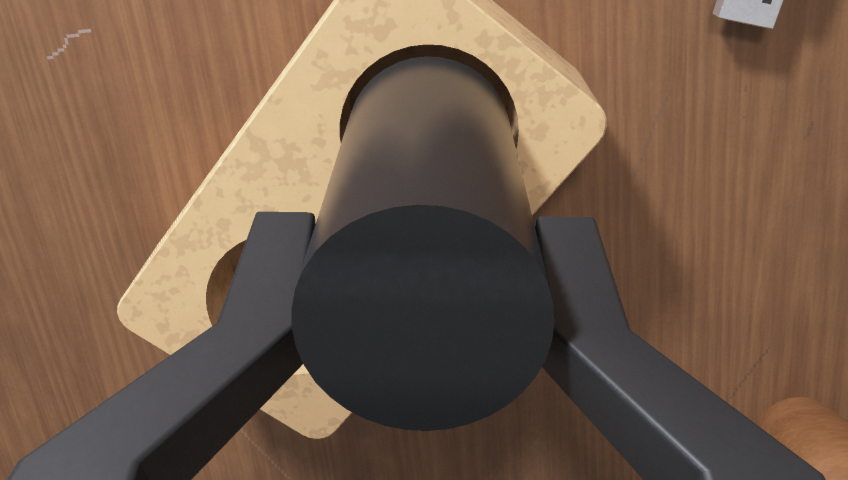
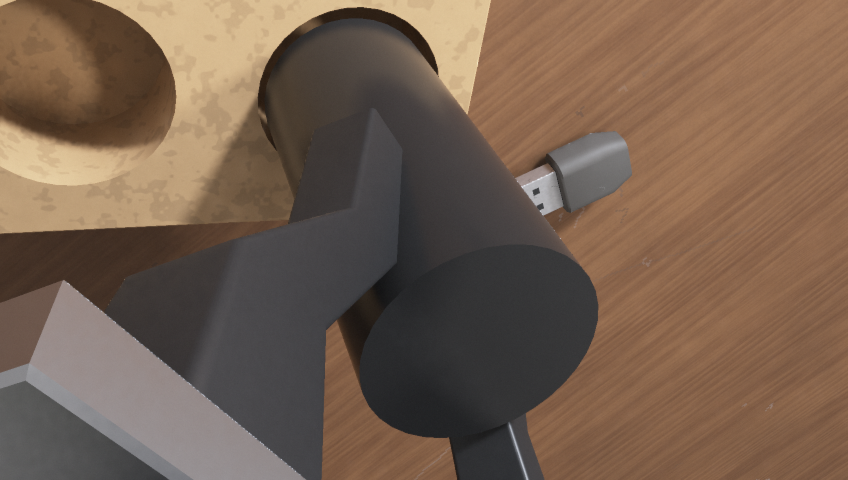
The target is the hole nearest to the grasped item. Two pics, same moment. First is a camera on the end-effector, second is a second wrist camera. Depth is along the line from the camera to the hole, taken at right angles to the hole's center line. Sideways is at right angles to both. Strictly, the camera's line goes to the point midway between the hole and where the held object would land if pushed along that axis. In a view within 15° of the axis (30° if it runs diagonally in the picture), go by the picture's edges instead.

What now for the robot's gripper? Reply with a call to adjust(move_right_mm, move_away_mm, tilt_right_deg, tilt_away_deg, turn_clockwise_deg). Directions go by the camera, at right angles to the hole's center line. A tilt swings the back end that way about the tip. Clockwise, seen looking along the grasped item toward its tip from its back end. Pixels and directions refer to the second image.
adjust(0.5, 0.0, 0, 0, 0)
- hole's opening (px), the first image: [429, 133]
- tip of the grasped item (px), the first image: [429, 137]
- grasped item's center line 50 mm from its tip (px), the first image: [425, 253]
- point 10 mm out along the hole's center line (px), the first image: [428, 151]
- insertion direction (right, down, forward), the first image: [0.00, -0.42, 0.91]
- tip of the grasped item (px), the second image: [349, 99]
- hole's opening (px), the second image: [351, 97]
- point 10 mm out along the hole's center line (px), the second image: [365, 122]
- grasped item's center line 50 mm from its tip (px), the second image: [434, 257]
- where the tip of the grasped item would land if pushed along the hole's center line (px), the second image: [348, 98]
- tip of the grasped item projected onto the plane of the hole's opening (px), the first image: [429, 136]
